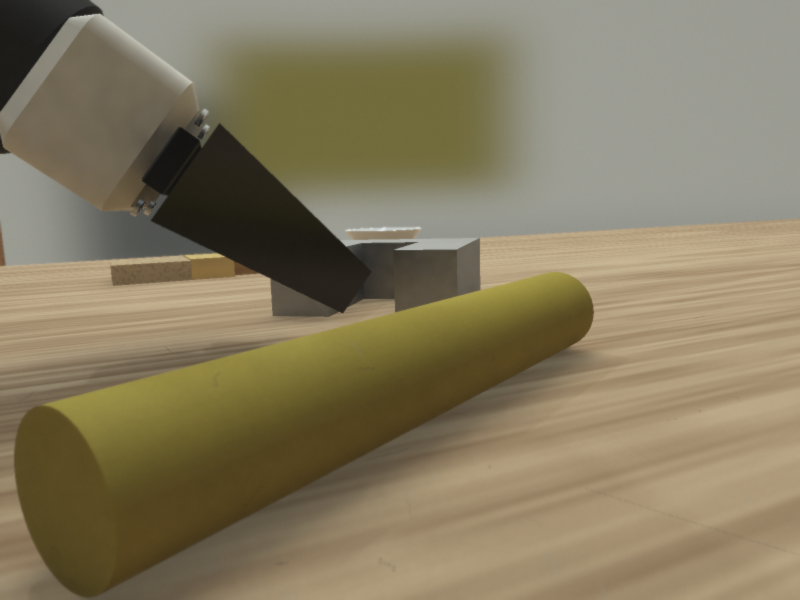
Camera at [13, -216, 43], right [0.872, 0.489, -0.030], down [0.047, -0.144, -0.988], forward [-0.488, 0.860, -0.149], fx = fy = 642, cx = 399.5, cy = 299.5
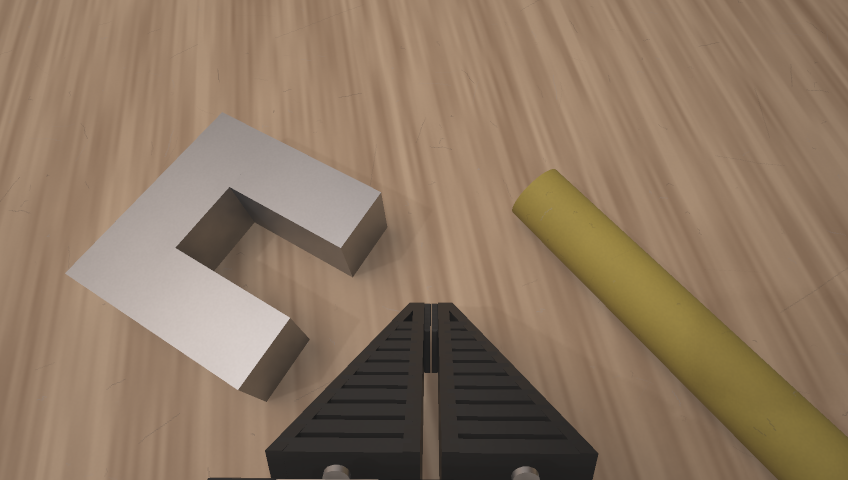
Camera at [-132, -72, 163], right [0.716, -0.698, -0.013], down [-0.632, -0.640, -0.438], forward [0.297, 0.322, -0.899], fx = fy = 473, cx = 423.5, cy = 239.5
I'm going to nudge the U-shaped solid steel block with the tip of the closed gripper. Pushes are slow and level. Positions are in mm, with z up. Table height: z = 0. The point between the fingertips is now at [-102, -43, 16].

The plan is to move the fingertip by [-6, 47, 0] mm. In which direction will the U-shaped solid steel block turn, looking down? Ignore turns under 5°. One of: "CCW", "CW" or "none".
CCW
